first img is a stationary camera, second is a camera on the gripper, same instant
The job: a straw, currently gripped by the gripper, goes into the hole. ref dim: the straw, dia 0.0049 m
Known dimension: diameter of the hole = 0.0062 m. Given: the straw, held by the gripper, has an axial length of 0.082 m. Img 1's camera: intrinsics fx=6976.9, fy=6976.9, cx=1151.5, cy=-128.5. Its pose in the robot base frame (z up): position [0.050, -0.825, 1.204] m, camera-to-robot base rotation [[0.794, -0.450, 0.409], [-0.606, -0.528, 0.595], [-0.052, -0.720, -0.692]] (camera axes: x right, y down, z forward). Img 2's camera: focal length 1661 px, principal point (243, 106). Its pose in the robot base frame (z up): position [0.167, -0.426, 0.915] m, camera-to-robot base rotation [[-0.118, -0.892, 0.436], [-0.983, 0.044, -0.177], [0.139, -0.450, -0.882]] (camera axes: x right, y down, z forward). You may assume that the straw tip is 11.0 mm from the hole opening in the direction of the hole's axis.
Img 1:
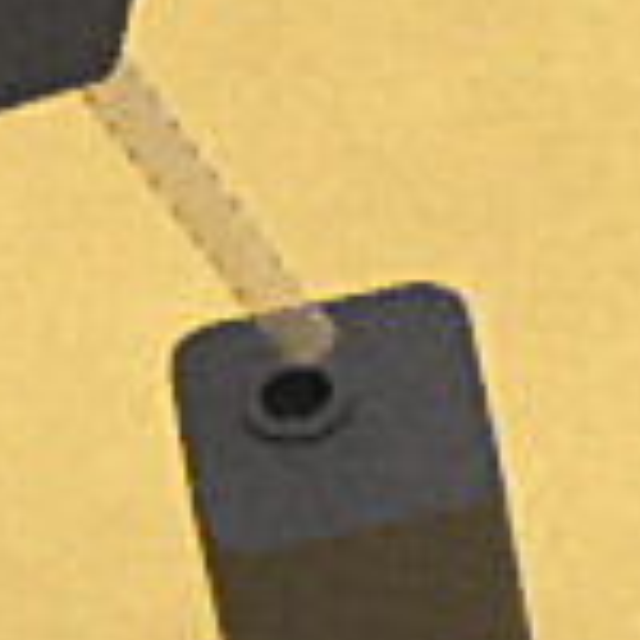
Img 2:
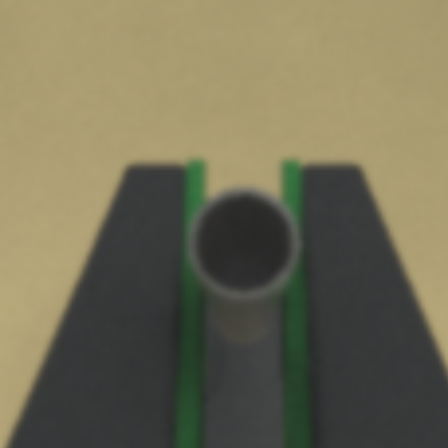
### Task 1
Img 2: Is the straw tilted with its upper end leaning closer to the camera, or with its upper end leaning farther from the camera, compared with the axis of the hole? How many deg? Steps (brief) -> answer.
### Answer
Tip at (243, 317)
50 mm back along its center line: (243, 285)
If it were straight, that would be at (349, 59)
The difference has a component of 228.9 px closer to the camera
At about 13.98 px/mm, that's 228.9 / 13.98 = 16.4 mm
Its upper end leans asin(16.4 / 50) = 19° that way, so its tip points farther from the camera
Answer: 19° closer
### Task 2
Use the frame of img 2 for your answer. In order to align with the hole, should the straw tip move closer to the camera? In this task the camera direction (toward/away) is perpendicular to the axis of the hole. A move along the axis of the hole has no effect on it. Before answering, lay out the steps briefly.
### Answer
Img 2: tip at (243, 317), hole at (174, 356)
Img 1: tip at (309, 344), hole at (296, 393)
Let g be the gap along the axis, d the offset away from img 2's camera, and s the offset to the right in img 2
s ≈ 4.9 mm
In img 2 it looks 5.3 mm out along the axis: 0.33 g + 0.94 d - 0.04 s = 5.3
In img 1 it looks 3.8 mm out along the axis: 0.68 g - 0.02 d - 0.73 s = 3.8
Solving: g = 10.9 mm, d = 2.0 mm
Answer: Yes
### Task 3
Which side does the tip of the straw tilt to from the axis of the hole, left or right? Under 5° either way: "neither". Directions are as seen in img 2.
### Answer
neither
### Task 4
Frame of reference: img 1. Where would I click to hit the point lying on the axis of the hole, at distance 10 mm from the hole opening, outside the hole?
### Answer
(280, 314)
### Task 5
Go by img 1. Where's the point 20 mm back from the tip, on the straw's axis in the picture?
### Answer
(198, 200)
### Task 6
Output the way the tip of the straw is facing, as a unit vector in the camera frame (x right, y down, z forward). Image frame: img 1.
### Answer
[0.37, 0.64, 0.67]
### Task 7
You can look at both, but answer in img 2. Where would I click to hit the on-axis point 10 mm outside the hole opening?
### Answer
(185, 322)
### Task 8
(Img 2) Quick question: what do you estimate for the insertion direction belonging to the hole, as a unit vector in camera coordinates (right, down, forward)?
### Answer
[-0.14, 0.45, 0.88]
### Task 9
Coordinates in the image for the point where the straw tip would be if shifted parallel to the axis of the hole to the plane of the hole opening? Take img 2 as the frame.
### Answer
(228, 355)
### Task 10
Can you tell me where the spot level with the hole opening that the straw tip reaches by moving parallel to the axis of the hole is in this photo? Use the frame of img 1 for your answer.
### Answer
(326, 430)
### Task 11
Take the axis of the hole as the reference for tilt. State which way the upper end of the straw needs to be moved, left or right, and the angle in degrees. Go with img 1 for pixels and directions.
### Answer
Right, 19 degrees
